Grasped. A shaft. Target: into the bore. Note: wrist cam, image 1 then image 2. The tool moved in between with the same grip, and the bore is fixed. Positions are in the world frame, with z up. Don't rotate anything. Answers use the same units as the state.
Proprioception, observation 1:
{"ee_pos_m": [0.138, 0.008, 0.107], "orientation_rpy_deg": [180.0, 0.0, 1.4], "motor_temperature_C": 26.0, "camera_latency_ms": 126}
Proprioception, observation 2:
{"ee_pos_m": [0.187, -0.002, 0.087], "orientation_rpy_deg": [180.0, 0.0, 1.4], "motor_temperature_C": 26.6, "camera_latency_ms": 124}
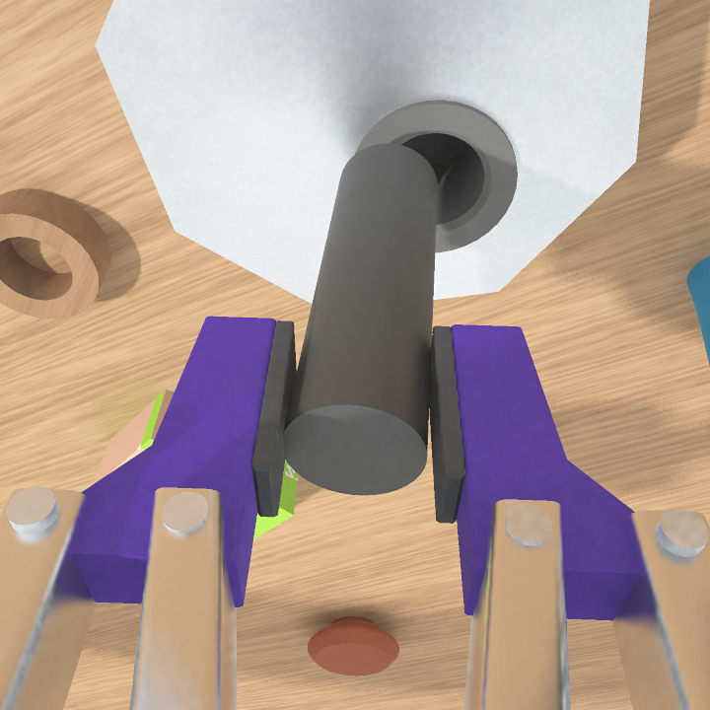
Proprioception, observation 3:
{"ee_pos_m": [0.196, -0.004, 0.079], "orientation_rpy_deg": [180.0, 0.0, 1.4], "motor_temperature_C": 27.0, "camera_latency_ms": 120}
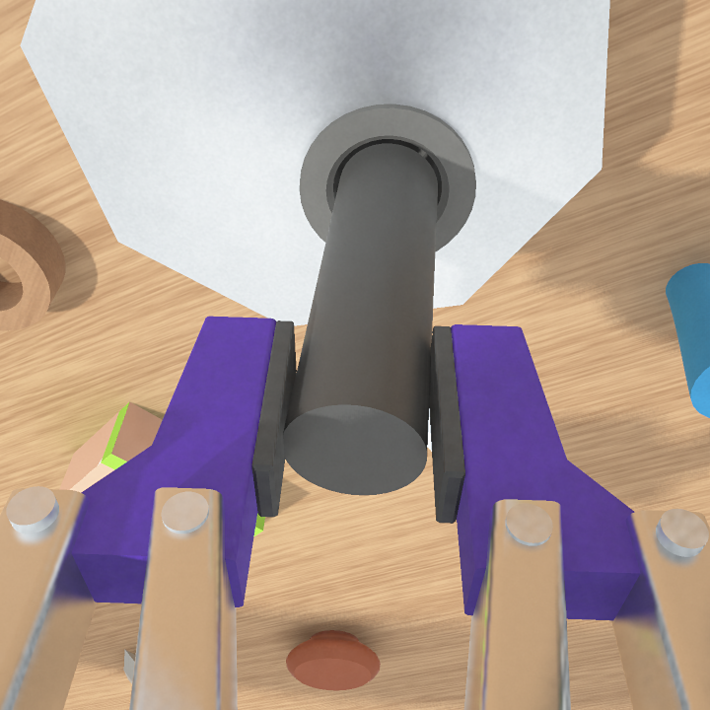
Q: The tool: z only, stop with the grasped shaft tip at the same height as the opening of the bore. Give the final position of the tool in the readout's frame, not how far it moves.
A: [0.196, -0.004, 0.078]
